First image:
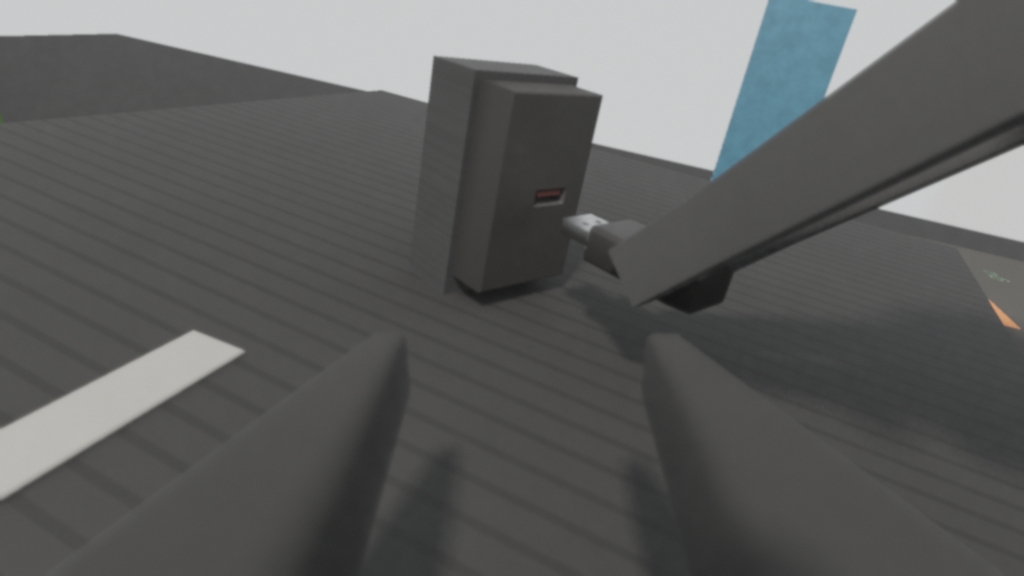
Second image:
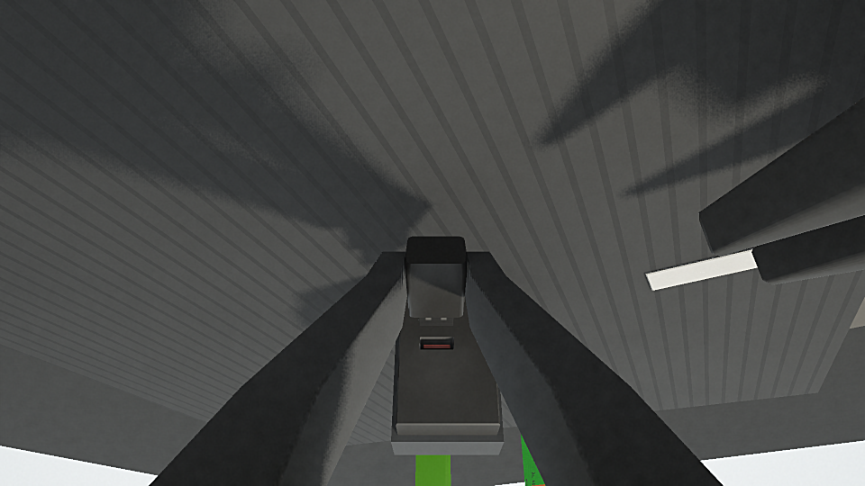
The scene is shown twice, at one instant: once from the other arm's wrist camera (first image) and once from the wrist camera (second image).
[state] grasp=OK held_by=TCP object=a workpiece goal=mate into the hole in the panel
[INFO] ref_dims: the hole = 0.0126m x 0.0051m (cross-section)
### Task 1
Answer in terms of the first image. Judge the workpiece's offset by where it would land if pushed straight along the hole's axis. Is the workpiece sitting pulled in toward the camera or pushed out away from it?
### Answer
Pushed out away from the camera, 1.7 mm.

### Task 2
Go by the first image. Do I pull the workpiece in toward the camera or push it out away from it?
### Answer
Pull it in toward the camera, 1.7 mm.

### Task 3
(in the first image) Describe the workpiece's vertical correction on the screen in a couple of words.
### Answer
Move it up
